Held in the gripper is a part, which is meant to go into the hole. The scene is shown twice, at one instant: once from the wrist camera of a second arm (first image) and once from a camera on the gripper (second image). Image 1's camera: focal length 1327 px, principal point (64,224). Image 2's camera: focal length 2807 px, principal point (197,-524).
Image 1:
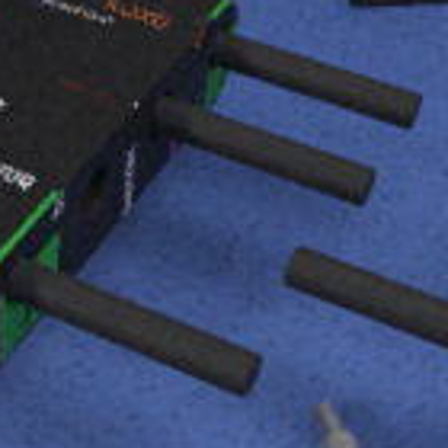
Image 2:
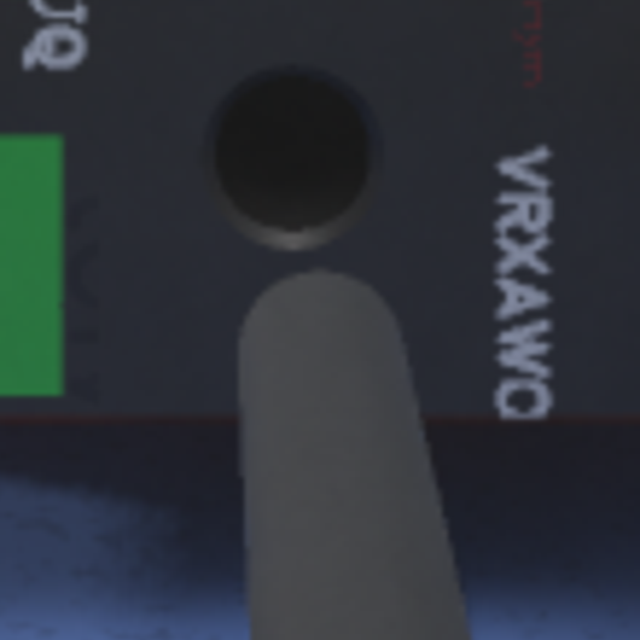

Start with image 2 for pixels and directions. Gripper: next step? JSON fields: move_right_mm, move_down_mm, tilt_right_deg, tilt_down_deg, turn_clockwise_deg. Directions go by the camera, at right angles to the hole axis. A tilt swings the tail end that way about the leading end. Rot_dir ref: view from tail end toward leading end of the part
{"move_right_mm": 0.0, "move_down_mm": 0.4, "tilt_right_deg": 0, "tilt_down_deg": 0, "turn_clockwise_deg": 0}
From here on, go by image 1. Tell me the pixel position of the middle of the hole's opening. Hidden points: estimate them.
(96,191)
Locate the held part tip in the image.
(291,265)
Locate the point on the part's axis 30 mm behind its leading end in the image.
(420,314)
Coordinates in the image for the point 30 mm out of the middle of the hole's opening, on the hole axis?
(211,235)
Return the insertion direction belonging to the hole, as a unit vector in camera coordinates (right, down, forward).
[-0.87, -0.35, 0.35]
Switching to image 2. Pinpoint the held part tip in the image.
(320,351)
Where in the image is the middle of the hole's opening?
(293,157)
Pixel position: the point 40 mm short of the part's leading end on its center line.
(356,622)
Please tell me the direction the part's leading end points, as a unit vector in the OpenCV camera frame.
[0.00, 0.00, 1.00]
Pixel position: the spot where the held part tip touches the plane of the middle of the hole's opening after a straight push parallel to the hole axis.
(292,152)
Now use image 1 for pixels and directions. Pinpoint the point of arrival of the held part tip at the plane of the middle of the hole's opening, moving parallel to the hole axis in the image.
(96,190)
